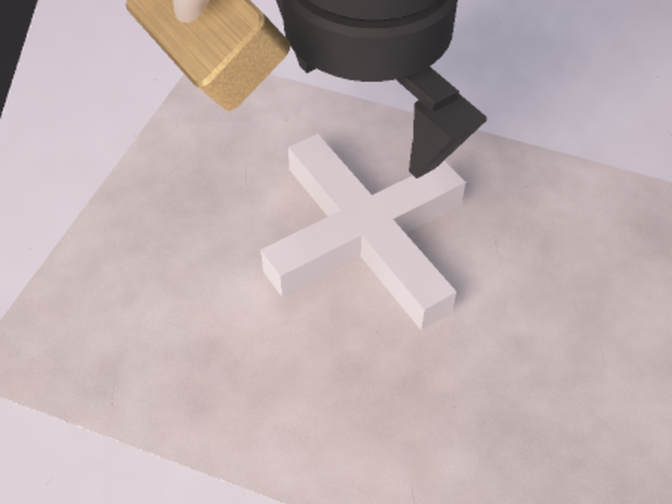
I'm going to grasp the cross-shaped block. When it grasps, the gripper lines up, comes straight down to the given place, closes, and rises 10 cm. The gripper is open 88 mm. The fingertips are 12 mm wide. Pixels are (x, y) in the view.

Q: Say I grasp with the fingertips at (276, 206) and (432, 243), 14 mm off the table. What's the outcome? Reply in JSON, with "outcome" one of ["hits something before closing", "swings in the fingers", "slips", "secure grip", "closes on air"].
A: {"outcome": "secure grip"}
